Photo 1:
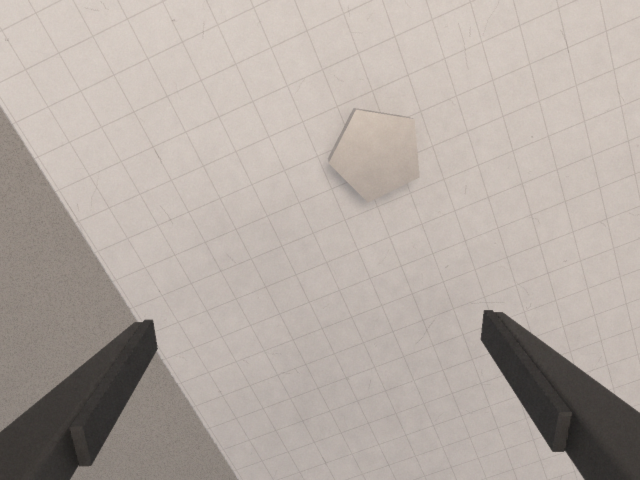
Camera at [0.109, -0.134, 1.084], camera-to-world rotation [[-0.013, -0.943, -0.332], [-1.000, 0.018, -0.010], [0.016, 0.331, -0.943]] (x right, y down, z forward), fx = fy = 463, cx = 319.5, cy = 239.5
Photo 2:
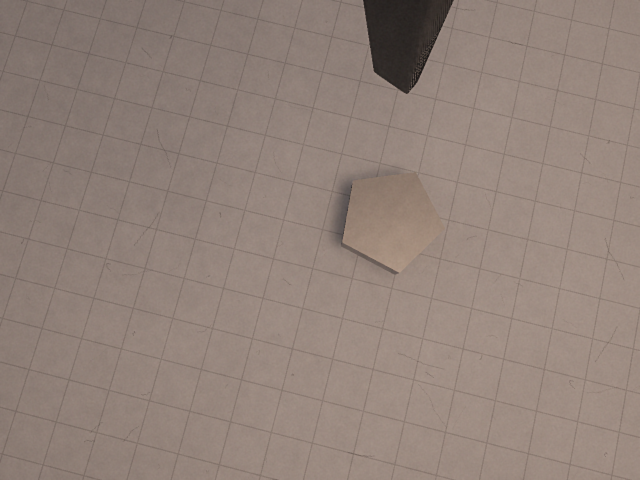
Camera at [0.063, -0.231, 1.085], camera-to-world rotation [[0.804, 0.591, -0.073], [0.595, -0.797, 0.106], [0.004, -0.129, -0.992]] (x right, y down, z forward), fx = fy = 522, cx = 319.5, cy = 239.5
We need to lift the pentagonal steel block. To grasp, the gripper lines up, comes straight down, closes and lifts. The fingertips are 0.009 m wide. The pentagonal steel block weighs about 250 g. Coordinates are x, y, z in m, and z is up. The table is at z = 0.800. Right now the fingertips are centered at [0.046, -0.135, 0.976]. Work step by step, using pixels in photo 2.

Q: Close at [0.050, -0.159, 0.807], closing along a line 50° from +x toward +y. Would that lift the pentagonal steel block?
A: Open fingertips: [300, 205] and [453, 170]
Their height above the table: 0.007 m
Way in: clear.
The fingers overlap it by 0.010 m from their tips.
Width at the pads: 0.037 m
Once gripped, the pads press on it about 20° from head-on.
Weight: about 250 g
Center of mass: [389, 221], 0.021 m horizontally from the middle of where it's gripped
The pads can hold that.
Answer: Yes.
